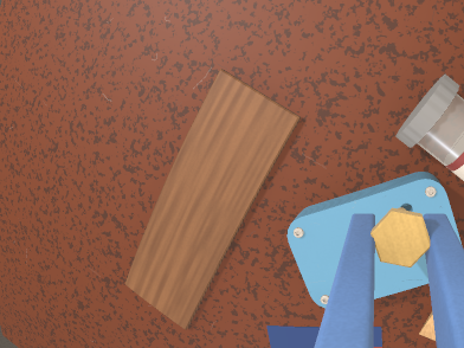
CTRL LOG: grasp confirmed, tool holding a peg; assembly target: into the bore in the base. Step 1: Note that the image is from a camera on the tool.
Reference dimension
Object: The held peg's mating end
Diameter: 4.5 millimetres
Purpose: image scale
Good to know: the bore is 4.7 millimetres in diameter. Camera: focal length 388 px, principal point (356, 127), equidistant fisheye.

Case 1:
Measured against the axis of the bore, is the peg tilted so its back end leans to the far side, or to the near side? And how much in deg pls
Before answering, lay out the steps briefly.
If it were straight, the peg would be seen about 16° from end-on
It's seen about 13° from end-on
Its back end leans 16 - 13 = 3° to the near side, so its tip points to the far side
Answer: Near side, 3°
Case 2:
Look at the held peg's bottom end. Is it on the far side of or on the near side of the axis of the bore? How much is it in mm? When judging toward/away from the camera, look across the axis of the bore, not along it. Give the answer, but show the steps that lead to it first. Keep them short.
Tip at (400, 213), bore at (406, 210)
Gap along the axis ≈ 10.0 mm
Pushed straight in, it lands at (399, 206)
Its miss has a component of 5.1 px to the near side
Scale that way ≈ 2.59 px/mm
Offset = 5.1 / 2.59 = 2.0 mm
Answer: Near side, 2.0 mm
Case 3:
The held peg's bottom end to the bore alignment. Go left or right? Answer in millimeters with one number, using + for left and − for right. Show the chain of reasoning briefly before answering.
Tip at (400, 213), bore at (406, 210)
Gap along the axis ≈ 10.0 mm
Pushed straight in, it lands at (399, 206)
Its miss has a component of 6.0 px left
Scale that way ≈ 2.71 px/mm
Offset = 6.0 / 2.71 = 2.2 mm
Answer: -2.2
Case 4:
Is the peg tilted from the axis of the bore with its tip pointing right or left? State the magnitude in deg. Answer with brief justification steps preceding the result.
Tip at (400, 213)
30 mm back along its center line: (401, 237)
If it were straight, that would be at (405, 243)
The difference has a component of 2.6 px left
At about 3.73 px/mm, that's 2.6 / 3.73 = 0.7 mm
Its back end leans asin(0.7 / 30) = 1° that way, so its tip points right
Answer: Right, 1°
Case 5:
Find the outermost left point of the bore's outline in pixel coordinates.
(400, 211)
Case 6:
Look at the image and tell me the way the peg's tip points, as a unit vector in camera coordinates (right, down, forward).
[0.11, 0.00, 0.99]
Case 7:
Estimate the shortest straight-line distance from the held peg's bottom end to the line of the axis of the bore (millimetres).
3.0 mm
